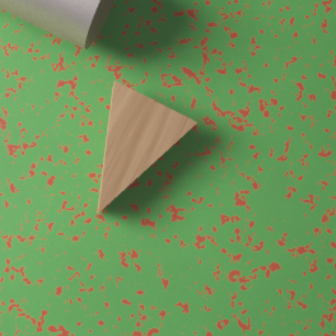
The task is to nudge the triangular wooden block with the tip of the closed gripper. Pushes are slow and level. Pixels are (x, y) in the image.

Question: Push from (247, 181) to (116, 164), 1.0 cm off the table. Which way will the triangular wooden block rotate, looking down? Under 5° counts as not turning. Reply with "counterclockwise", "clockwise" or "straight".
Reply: clockwise
